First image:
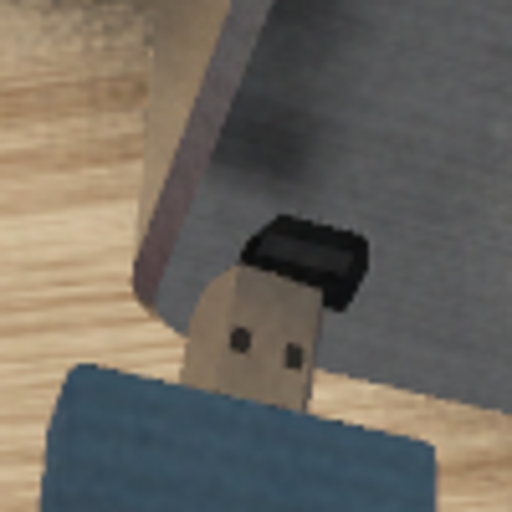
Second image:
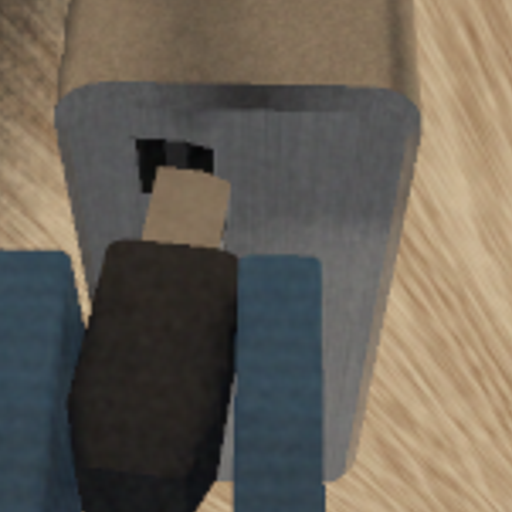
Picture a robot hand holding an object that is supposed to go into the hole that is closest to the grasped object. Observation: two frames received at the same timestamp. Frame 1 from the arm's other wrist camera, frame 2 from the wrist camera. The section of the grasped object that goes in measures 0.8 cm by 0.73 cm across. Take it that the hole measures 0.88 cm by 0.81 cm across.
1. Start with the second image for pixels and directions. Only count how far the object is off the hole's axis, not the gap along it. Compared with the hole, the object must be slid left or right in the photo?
Left
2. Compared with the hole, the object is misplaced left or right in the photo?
Right
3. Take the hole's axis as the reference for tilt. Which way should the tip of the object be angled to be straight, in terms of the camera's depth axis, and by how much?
Toward the camera, 5°
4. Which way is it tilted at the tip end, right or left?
right
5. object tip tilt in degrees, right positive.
7
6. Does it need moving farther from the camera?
Yes.
